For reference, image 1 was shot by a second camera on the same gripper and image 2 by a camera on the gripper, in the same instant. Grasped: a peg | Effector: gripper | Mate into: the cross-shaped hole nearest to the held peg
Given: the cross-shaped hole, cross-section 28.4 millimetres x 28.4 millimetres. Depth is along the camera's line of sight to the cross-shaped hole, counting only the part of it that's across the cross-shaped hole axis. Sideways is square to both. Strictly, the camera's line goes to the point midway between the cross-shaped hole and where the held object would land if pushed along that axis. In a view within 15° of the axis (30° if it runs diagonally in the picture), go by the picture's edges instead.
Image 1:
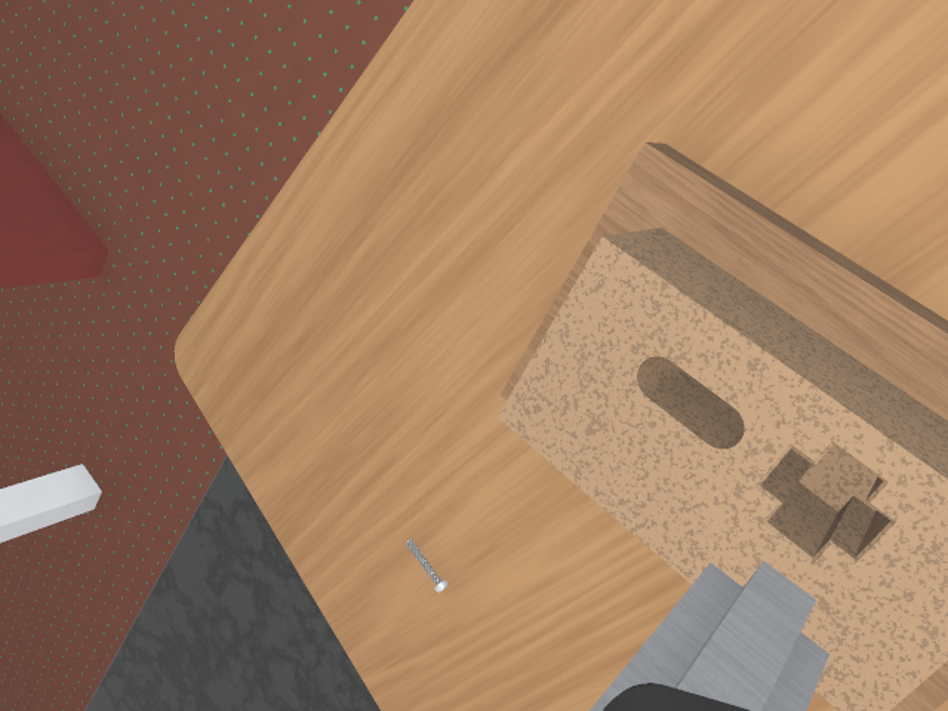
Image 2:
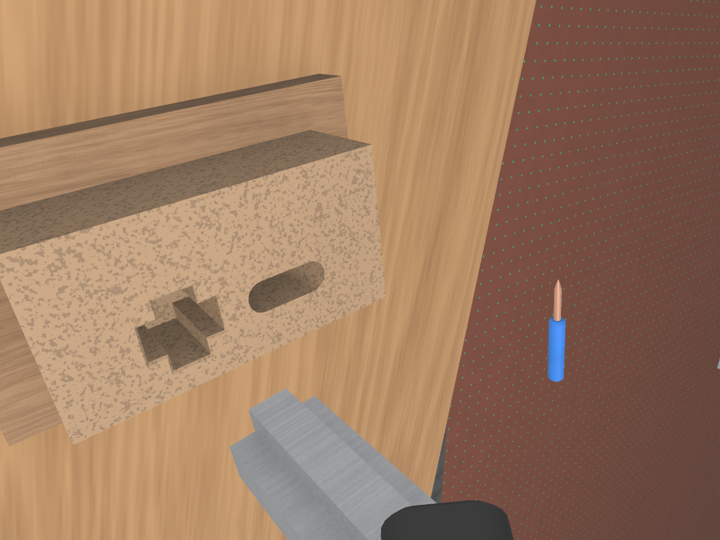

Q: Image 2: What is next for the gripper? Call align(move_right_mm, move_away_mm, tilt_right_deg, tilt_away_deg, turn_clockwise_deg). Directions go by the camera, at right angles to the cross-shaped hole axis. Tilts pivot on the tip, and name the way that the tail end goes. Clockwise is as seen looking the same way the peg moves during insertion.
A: align(1.0, -0.2, 0, 0, 3)
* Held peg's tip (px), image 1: (752, 625)
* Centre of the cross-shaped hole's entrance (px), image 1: (822, 503)
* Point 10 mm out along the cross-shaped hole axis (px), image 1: (813, 517)
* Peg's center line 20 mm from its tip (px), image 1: (719, 680)
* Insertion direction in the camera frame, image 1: [0.56, -0.18, 0.81]
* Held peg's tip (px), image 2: (278, 435)
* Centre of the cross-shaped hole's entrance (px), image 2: (183, 329)
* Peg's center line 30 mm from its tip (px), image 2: (345, 508)
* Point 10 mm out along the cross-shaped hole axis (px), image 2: (194, 341)
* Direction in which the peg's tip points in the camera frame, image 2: [-0.60, -0.31, 0.74]
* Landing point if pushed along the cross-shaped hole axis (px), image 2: (181, 332)
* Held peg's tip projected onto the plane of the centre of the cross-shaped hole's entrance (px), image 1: (826, 504)
